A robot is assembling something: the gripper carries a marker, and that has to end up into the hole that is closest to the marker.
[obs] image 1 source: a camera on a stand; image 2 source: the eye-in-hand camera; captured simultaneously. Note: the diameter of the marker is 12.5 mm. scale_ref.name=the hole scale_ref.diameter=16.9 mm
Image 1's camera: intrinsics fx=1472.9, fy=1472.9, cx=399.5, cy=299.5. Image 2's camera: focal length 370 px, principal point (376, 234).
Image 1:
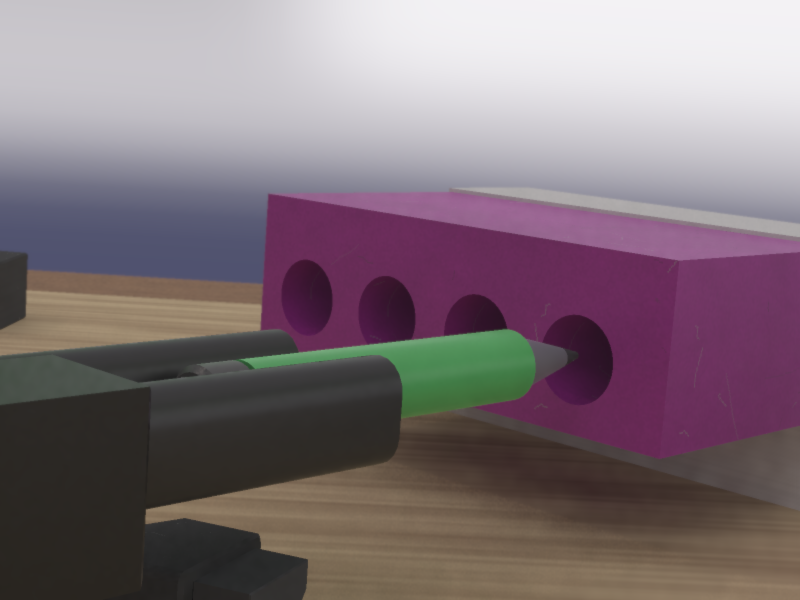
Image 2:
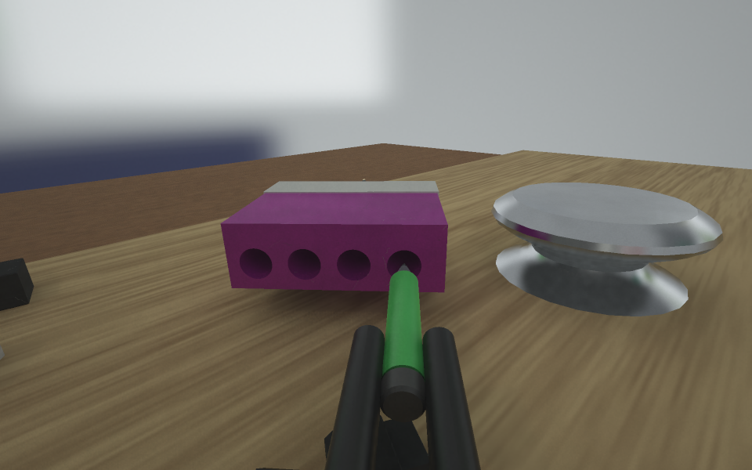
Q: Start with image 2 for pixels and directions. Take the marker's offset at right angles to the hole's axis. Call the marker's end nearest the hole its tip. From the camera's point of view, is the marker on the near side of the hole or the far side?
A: The near side.

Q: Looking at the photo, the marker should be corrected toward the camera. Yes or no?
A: No

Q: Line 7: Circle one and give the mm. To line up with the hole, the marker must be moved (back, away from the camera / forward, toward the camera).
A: Back, away from the camera, 0.9 mm
